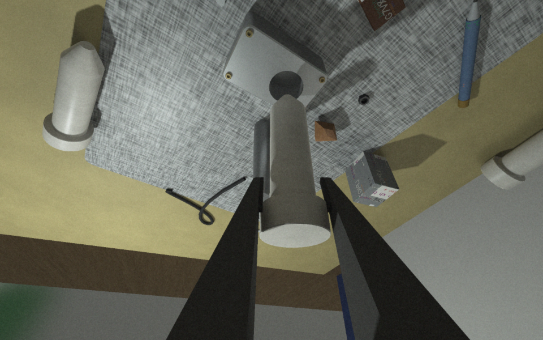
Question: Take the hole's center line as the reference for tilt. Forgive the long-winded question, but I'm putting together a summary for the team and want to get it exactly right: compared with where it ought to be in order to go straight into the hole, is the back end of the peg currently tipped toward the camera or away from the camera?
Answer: Away
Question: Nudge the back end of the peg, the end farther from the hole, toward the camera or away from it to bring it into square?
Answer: Toward the camera
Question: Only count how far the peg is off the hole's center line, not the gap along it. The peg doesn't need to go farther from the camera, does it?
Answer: No, it doesn't.
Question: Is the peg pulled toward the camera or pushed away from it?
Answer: pushed
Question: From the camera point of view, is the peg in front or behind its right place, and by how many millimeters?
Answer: Behind, 7.3 mm
